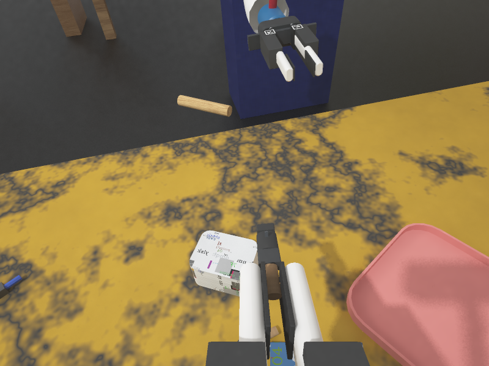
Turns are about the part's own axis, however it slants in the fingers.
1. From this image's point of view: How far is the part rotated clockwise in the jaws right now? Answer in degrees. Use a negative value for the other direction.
-6.0
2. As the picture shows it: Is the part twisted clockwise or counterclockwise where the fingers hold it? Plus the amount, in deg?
6.0 deg counterclockwise
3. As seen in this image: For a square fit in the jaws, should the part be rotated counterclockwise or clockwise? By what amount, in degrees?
6.0 deg clockwise
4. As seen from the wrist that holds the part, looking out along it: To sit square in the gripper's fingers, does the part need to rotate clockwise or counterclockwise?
Clockwise
